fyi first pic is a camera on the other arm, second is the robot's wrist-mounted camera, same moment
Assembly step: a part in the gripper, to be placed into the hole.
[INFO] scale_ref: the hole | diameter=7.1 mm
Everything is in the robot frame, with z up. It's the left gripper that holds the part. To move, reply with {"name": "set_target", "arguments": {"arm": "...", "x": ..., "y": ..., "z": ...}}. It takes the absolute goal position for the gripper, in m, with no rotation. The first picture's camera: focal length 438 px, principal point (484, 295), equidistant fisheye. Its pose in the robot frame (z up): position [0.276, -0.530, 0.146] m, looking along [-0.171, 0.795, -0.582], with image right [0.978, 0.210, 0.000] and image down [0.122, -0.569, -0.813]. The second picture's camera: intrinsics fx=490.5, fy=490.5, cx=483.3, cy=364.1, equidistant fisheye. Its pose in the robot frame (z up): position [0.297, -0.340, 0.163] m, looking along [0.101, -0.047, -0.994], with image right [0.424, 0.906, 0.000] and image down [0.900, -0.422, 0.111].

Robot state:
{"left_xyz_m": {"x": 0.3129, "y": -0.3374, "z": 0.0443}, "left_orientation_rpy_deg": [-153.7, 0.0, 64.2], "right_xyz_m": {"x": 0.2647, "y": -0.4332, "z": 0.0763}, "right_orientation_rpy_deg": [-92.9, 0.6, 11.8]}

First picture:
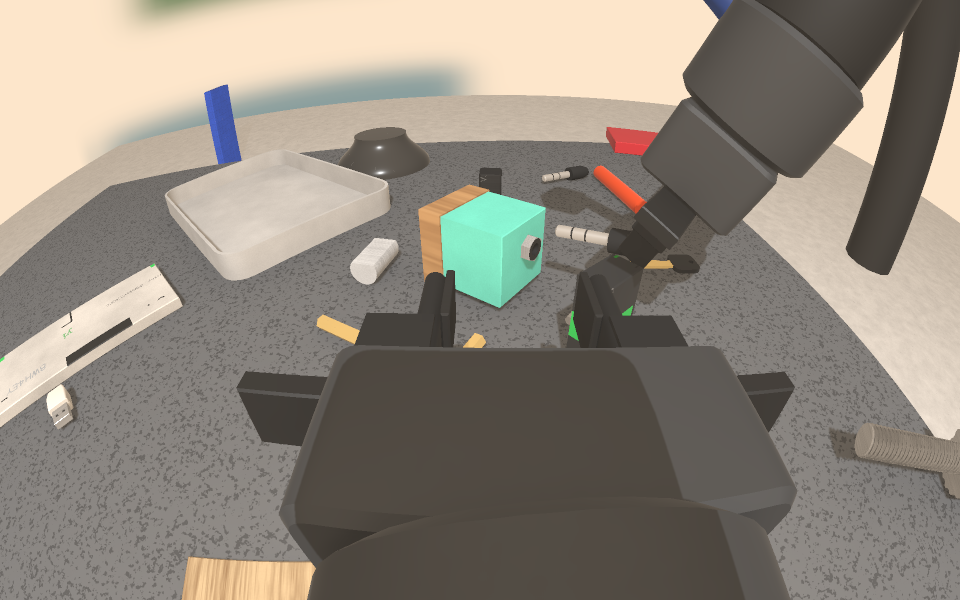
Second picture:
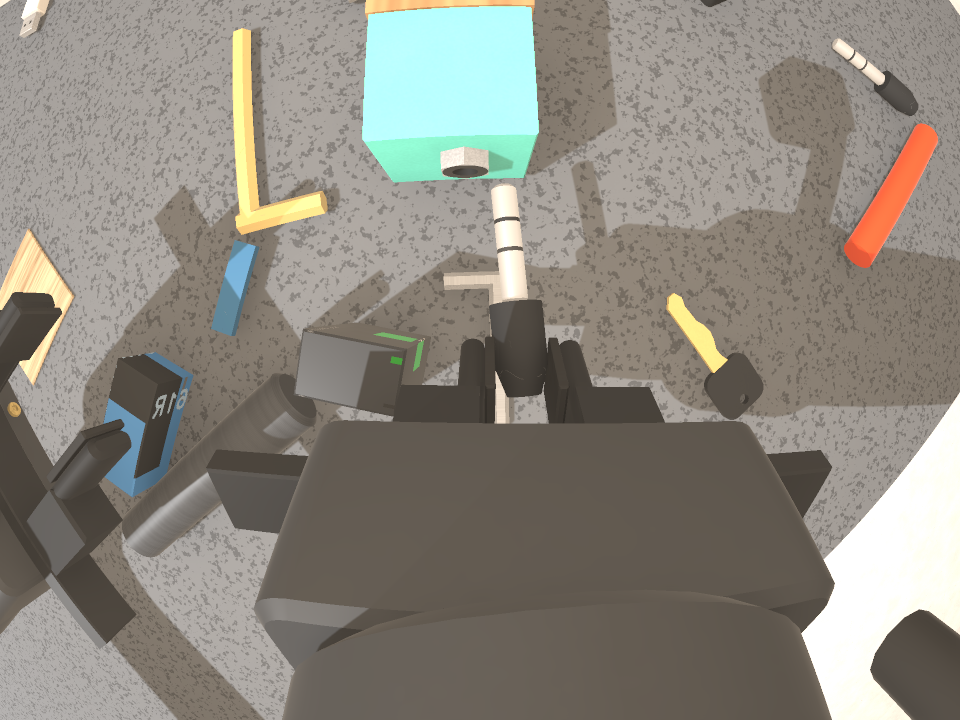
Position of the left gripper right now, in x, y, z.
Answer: {"x": 0.3129, "y": -0.3374, "z": 0.0443}

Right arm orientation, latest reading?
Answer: [-92.9, 0.6, 11.8]

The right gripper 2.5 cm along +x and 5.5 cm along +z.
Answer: {"name": "set_target", "arguments": {"arm": "right", "x": 0.2897, "y": -0.4332, "z": 0.1313}}
